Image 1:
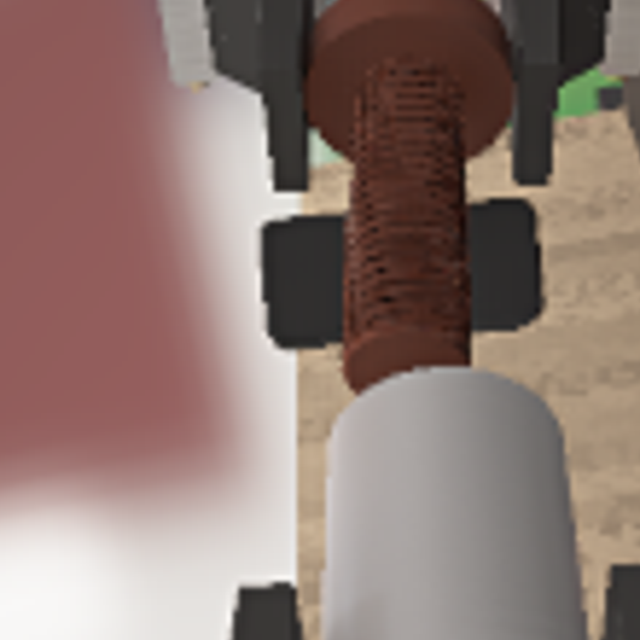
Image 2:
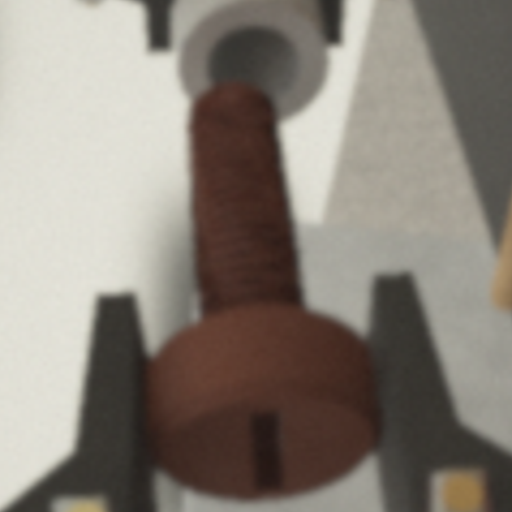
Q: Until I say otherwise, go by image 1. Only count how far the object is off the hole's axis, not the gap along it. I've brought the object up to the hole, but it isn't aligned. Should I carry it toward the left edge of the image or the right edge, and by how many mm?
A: The right edge, 4.3 mm
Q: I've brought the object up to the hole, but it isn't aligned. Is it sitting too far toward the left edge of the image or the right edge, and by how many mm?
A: The left edge, 4.3 mm
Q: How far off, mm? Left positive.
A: 4.3 mm
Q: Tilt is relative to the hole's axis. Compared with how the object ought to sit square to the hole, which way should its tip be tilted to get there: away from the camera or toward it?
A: Toward it
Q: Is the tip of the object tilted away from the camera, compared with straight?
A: Yes
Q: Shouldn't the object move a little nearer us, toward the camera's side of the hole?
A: No
